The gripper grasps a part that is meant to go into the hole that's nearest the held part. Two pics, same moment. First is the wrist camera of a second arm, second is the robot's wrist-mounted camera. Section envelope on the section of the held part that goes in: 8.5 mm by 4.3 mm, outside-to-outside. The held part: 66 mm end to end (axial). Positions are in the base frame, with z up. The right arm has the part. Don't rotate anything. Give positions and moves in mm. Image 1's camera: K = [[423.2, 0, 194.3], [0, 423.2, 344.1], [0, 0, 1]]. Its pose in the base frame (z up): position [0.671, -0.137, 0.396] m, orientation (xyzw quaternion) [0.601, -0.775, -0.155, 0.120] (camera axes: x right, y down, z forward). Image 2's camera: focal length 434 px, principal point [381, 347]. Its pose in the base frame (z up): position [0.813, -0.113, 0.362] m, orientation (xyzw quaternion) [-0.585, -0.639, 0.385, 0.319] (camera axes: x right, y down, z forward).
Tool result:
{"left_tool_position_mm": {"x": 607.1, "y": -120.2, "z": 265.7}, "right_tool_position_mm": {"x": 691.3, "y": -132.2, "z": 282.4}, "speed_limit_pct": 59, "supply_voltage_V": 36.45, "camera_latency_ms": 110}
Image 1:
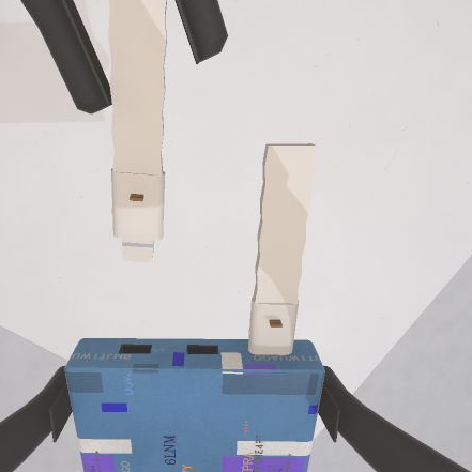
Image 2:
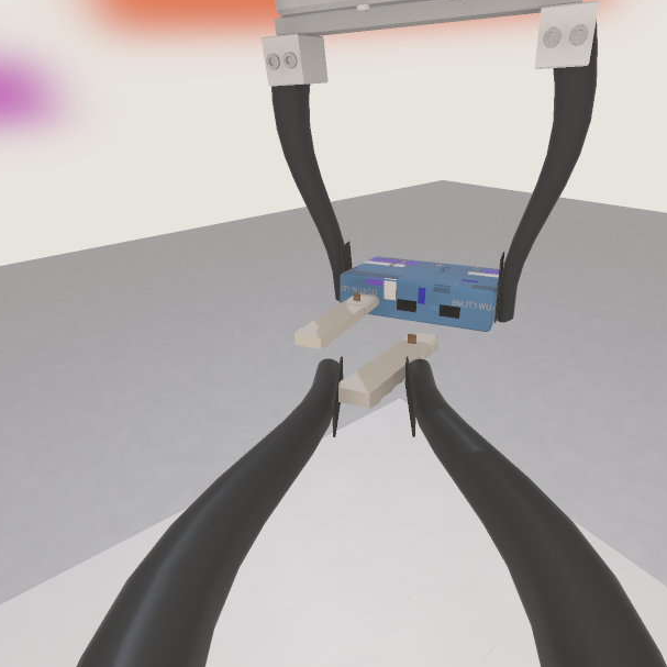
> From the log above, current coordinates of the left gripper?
{"x": 607.1, "y": -120.2, "z": 265.7}

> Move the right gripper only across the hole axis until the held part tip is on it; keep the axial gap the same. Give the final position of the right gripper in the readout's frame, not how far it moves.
{"x": 691.5, "y": -129.7, "z": 285.5}
